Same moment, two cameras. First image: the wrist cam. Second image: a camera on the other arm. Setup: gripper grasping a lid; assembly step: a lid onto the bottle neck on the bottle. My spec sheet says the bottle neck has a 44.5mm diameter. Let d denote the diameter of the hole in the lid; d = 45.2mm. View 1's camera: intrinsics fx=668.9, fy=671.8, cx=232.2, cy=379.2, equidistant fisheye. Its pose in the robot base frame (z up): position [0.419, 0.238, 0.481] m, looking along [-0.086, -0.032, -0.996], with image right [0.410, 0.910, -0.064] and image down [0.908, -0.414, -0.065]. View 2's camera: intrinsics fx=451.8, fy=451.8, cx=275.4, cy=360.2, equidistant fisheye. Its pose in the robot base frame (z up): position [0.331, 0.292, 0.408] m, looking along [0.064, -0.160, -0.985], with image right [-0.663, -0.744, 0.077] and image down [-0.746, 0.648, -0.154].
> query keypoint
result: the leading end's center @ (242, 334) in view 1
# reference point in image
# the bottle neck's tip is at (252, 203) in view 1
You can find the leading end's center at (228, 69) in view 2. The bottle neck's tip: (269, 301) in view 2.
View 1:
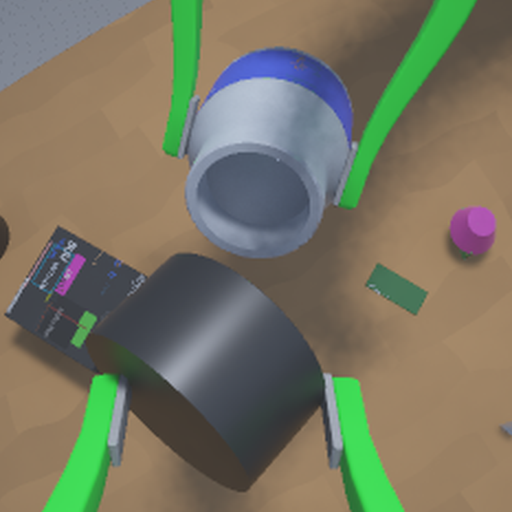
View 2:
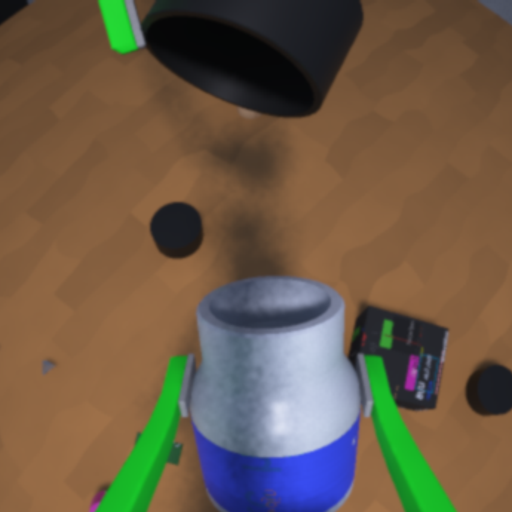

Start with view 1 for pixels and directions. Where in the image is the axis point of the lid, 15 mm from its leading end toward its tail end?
(199, 379)

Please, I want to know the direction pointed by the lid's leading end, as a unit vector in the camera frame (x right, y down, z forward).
[0.65, -0.69, 0.32]

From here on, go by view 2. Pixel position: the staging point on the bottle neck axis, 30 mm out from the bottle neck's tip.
(264, 201)

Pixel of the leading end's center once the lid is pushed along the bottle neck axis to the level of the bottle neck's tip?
(245, 311)

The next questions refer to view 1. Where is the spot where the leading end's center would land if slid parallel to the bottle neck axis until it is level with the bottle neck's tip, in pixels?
(279, 190)

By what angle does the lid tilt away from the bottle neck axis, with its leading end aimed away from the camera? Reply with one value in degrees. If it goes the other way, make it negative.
-22.6

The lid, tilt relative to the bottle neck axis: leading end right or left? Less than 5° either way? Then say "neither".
Right

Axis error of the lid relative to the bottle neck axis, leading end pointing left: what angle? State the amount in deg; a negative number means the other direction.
-26.5

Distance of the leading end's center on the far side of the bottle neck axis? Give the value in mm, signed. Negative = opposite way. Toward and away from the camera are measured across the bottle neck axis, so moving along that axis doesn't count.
-7.1

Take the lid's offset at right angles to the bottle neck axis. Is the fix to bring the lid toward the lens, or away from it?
Away from the lens, 7.1 mm.

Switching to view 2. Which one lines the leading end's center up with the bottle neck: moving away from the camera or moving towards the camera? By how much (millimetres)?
6.6 mm away

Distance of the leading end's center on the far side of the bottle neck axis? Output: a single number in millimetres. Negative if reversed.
-6.6
